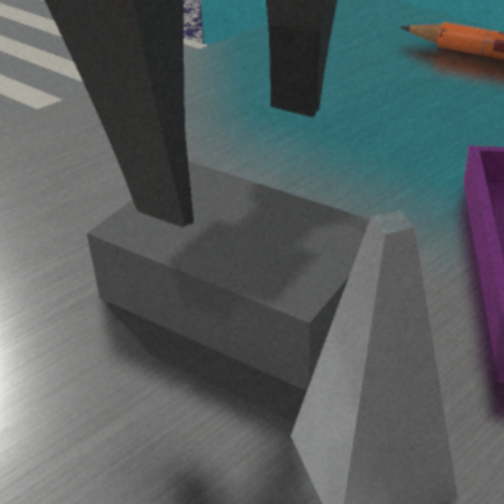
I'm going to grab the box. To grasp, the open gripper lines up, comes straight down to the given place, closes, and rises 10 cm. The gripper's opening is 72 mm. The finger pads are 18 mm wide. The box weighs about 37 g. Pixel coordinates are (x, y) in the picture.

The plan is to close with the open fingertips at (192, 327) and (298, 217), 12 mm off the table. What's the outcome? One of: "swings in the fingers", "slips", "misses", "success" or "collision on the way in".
success
